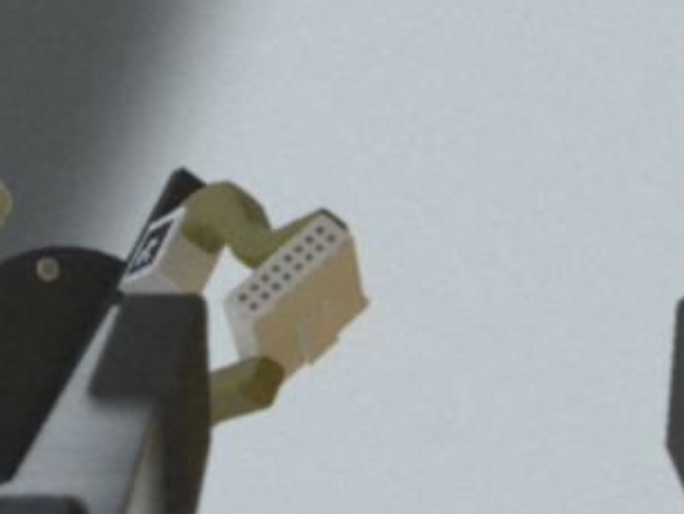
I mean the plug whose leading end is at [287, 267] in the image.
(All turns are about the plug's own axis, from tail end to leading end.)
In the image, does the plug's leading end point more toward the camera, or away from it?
Toward

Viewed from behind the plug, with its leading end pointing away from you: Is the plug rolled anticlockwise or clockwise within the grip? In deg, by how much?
Anticlockwise, 24°

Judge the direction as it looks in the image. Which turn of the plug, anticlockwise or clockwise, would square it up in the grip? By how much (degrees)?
Anticlockwise, 24°

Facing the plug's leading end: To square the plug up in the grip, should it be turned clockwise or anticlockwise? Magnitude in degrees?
Anticlockwise, 24°
